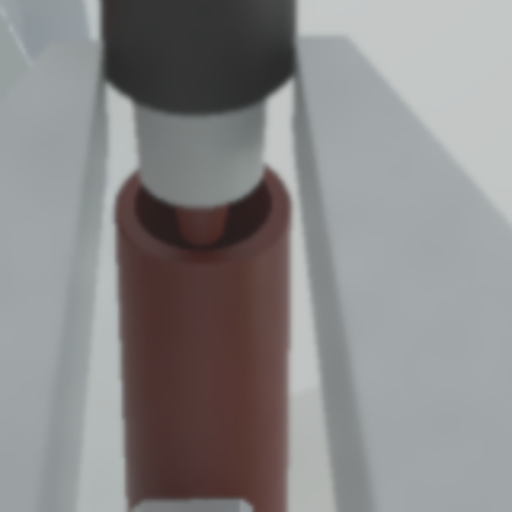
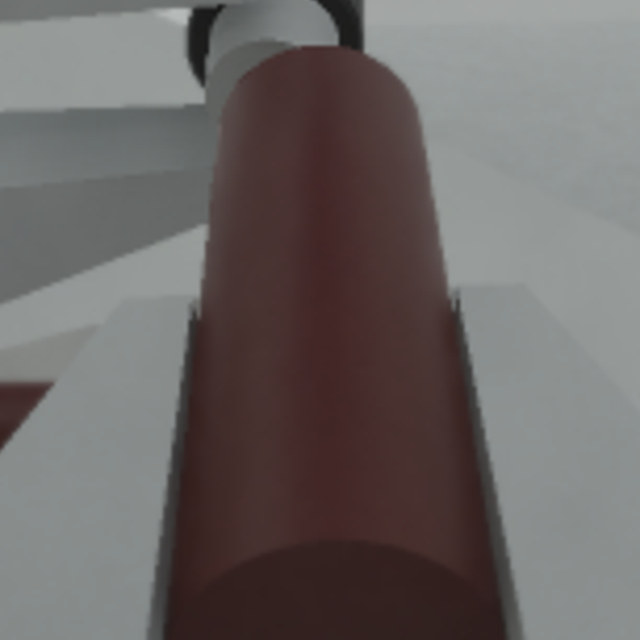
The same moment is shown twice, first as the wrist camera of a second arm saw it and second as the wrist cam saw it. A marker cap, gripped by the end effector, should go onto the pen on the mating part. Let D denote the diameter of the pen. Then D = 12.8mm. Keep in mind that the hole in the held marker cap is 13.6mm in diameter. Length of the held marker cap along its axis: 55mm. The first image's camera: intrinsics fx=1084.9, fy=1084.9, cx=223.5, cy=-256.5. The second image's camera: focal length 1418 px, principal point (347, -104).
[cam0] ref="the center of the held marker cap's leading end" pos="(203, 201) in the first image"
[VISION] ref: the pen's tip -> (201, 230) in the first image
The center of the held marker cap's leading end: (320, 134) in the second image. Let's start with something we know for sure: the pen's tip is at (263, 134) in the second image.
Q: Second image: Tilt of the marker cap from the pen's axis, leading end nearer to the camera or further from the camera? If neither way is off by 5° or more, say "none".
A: none
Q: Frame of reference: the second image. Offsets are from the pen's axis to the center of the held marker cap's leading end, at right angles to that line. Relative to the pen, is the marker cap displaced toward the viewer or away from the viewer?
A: Toward the viewer
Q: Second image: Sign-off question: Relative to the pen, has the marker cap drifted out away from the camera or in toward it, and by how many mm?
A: In toward the camera, 0.7 mm
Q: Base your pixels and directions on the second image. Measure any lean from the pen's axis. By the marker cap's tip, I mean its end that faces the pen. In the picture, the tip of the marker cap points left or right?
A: left
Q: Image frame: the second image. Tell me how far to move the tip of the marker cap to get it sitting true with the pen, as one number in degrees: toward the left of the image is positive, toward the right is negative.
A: -2°
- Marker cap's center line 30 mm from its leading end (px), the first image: (206, 439)
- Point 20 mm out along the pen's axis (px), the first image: (204, 405)
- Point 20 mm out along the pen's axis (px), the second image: (247, 269)
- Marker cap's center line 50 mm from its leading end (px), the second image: (333, 600)
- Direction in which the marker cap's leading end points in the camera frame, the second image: [-0.03, -0.34, 0.94]
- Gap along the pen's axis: 0.5 mm
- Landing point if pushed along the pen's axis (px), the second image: (320, 132)
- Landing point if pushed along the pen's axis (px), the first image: (203, 196)
